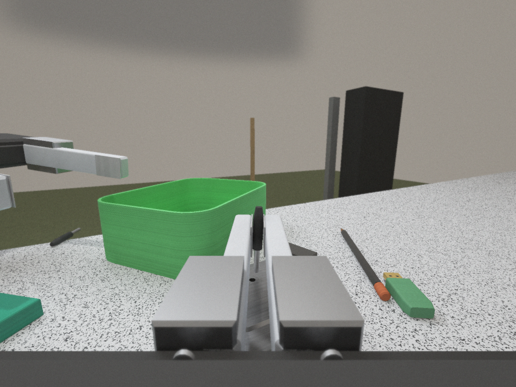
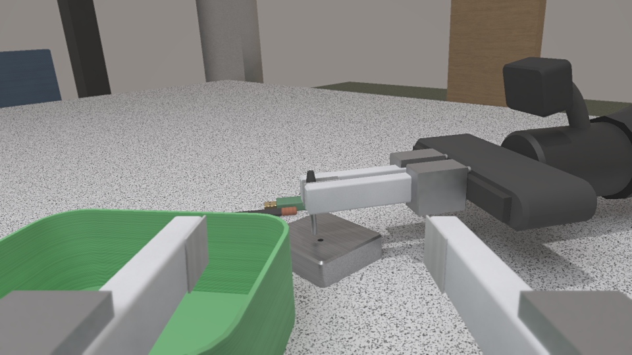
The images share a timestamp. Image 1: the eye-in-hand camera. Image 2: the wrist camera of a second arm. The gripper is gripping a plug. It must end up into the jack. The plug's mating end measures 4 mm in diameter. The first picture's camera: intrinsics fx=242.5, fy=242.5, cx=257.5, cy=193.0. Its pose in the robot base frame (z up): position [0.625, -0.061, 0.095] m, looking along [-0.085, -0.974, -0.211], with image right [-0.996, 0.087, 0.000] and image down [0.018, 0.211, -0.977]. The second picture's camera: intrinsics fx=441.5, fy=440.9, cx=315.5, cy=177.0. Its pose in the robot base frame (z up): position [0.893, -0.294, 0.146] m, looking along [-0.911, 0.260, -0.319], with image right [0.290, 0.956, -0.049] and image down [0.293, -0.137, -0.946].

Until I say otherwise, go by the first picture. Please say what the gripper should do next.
Tilt the plug's top 2 degrees left, pivoting on its lower end. Move the plug 2.7 mm left and 3.7 mm closer to the camera. Then push it straight in.

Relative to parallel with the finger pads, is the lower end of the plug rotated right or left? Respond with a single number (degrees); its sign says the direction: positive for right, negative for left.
-2
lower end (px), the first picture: (256, 272)
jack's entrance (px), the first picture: (252, 279)
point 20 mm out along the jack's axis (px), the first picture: (252, 253)
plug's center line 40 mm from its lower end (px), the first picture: (258, 218)
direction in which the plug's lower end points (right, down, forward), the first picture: [-0.04, 0.98, 0.21]
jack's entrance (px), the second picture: (320, 240)
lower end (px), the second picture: (314, 234)
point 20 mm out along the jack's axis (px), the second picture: (319, 214)
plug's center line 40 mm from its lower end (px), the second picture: (311, 181)
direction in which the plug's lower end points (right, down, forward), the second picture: [0.06, 0.96, 0.28]
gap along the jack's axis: 3.9 mm
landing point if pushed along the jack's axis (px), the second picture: (314, 239)
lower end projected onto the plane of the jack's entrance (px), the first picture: (256, 276)
